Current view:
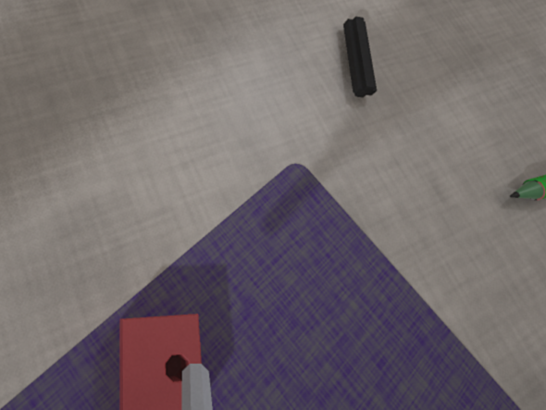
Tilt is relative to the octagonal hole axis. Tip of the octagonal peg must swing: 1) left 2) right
1
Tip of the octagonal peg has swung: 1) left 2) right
2
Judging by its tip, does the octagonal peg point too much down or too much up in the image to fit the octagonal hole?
up
